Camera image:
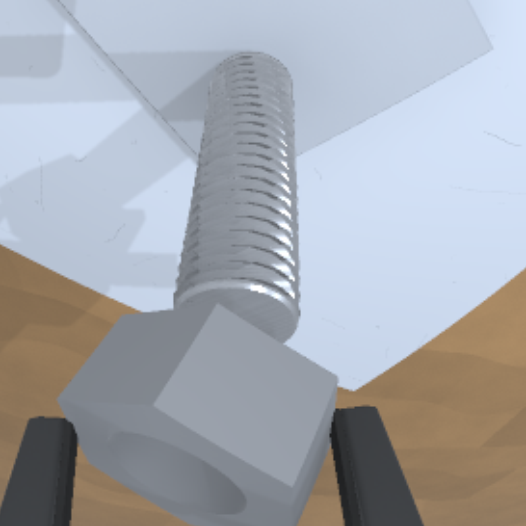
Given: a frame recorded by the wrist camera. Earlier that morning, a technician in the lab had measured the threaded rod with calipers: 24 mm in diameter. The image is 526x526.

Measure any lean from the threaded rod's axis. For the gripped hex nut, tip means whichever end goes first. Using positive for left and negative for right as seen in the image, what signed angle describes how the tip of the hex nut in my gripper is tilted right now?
-20°
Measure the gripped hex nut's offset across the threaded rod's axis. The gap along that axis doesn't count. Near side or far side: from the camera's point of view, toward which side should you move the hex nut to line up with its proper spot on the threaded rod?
Near side
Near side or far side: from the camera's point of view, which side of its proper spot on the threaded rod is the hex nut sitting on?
Far side
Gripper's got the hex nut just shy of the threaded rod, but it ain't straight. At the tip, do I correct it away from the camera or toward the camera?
Toward
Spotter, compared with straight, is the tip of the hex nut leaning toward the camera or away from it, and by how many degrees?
Away from the camera, 2°
